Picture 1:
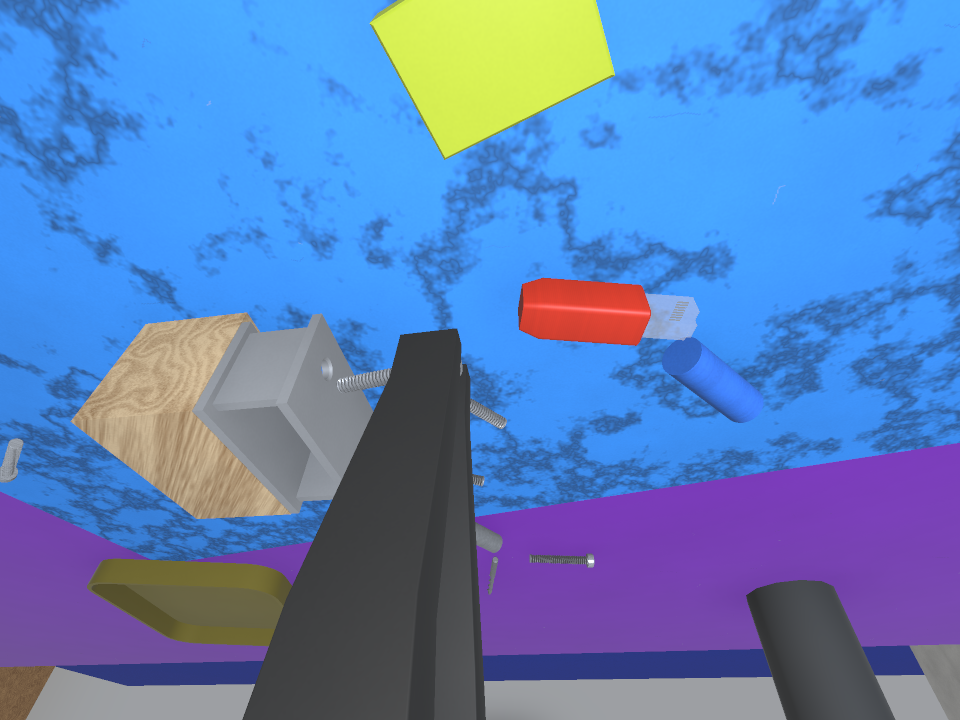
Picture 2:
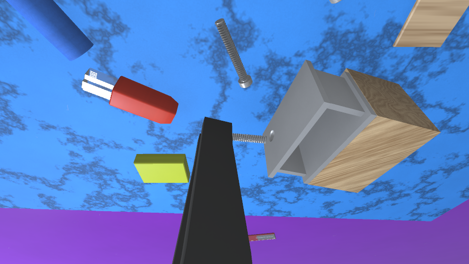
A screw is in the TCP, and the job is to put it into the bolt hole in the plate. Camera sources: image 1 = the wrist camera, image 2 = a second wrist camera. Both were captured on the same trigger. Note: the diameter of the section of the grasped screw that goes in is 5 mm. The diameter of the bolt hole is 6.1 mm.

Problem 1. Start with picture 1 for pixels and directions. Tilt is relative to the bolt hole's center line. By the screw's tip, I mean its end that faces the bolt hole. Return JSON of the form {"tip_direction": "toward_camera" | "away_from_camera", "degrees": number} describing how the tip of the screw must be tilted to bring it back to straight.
{"tip_direction": "toward_camera", "degrees": 6.6}

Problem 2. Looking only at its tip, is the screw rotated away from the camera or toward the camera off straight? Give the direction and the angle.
Away from the camera, 6.6°

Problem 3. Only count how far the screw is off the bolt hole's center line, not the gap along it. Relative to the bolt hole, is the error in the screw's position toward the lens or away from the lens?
Toward the lens

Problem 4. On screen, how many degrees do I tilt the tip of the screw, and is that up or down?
5.4°, up

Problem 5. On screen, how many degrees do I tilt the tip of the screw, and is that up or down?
5.4°, up

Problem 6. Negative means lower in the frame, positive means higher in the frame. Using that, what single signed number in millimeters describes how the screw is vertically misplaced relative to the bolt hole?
-5.5 mm

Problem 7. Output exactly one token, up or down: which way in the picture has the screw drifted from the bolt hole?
down
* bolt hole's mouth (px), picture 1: (327, 369)
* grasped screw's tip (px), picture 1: (340, 385)
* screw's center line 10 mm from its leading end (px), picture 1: (370, 380)
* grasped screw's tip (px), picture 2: (265, 139)
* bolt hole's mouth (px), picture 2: (271, 135)
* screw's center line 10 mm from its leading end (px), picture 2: (249, 138)
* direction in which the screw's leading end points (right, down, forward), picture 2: [0.99, 0.09, 0.12]
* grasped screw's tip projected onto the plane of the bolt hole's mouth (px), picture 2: (273, 141)
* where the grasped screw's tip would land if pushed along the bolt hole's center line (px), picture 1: (324, 387)

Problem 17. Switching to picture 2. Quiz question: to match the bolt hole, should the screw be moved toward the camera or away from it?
Away from it

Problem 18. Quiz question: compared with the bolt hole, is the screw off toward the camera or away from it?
Toward it
